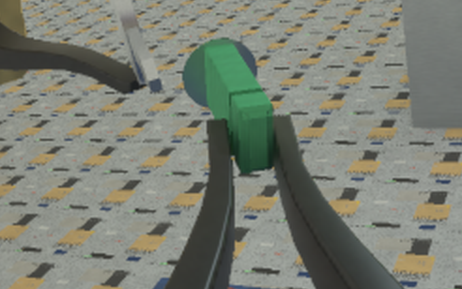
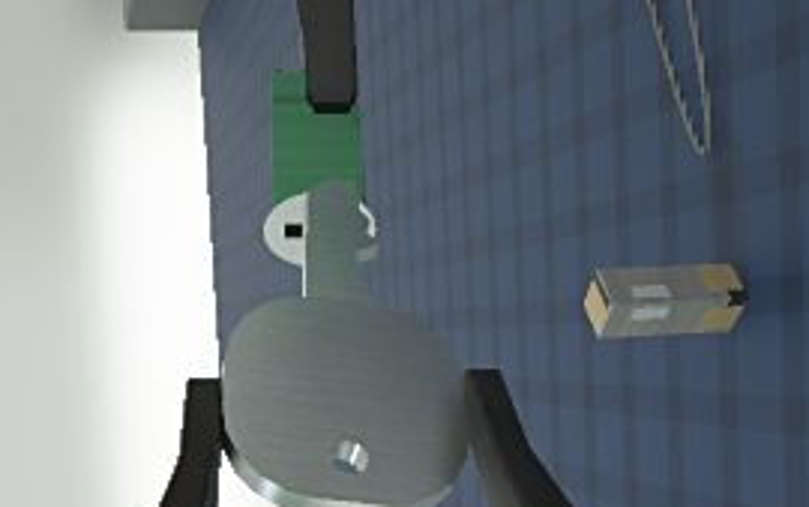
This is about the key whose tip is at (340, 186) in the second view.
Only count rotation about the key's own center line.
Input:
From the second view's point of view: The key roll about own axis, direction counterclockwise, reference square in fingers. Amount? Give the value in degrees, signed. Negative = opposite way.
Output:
-11
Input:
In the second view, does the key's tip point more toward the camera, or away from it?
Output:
Away
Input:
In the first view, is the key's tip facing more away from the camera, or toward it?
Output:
Toward
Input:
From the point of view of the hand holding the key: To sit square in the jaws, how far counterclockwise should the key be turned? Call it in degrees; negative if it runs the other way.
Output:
11
